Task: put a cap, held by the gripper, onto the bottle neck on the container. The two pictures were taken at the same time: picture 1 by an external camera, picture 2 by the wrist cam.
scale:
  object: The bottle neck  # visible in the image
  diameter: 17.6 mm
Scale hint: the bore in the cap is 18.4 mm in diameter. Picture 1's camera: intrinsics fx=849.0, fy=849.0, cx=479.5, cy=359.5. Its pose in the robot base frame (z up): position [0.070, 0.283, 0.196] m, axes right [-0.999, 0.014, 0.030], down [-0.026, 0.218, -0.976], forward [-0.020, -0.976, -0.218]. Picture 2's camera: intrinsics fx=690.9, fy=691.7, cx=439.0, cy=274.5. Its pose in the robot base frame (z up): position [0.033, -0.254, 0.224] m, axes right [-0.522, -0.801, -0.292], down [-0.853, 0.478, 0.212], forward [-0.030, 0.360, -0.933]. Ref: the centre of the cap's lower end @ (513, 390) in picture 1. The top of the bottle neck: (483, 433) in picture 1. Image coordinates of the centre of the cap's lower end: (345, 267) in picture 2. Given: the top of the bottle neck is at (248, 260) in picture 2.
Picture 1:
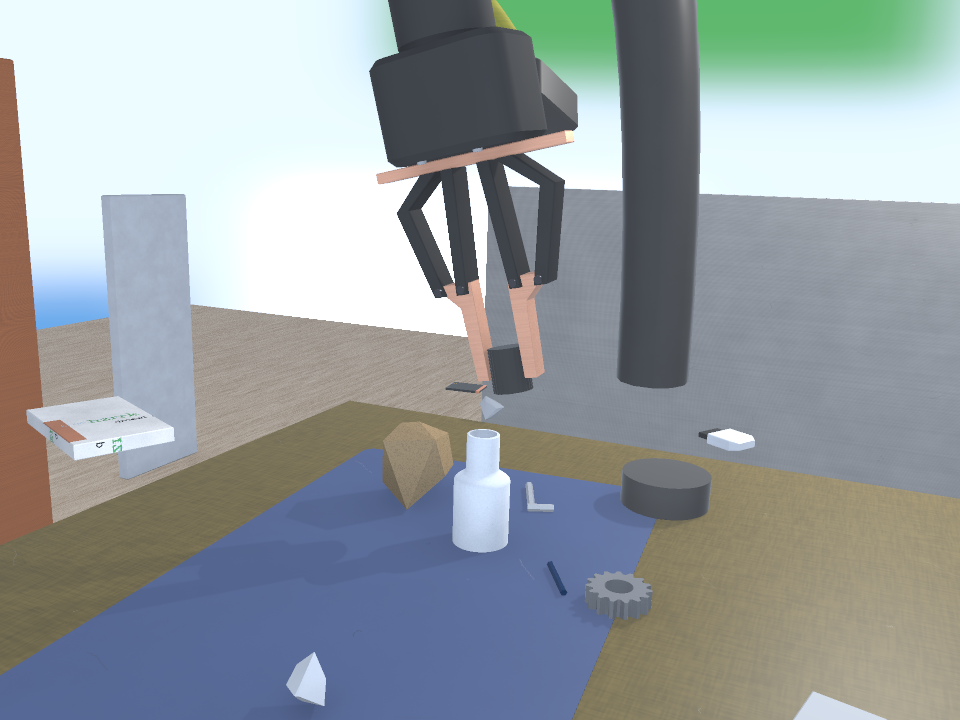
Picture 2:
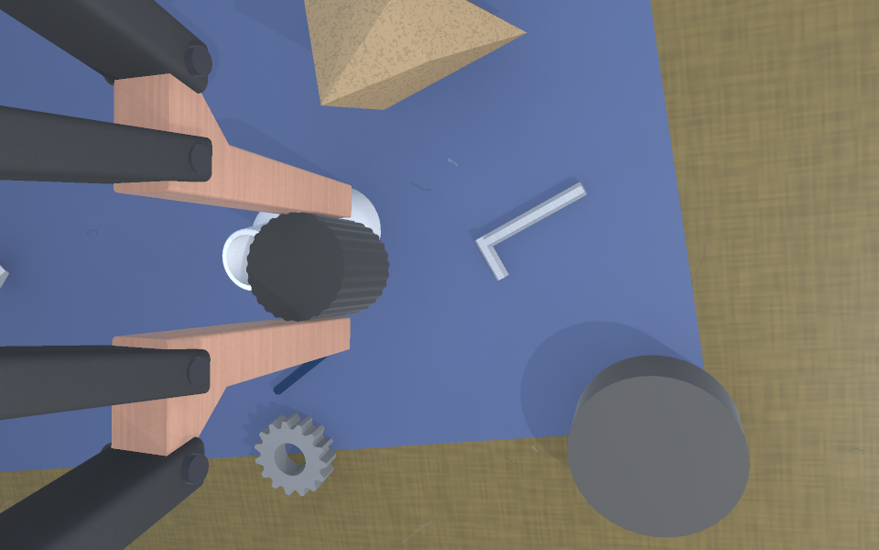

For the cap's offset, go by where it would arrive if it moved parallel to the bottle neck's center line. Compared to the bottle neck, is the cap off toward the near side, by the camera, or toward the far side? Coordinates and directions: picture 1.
Toward the far side, 33.1 mm.

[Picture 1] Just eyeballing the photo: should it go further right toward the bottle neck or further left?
It should go further left.

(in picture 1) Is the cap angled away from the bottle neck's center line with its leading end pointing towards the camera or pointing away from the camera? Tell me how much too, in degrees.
6° towards

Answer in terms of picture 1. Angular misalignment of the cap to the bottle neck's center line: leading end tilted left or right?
right

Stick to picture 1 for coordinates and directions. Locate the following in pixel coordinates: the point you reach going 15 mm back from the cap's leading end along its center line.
(509, 364)

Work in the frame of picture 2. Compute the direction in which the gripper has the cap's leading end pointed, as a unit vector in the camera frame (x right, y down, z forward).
[0.29, -0.01, 0.96]

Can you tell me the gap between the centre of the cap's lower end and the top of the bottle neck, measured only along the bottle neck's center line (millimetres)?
15.5

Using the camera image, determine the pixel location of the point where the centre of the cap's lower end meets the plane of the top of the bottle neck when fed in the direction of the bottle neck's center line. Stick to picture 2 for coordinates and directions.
(370, 255)

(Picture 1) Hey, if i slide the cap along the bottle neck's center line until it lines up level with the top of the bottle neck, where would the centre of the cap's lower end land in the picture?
(512, 417)
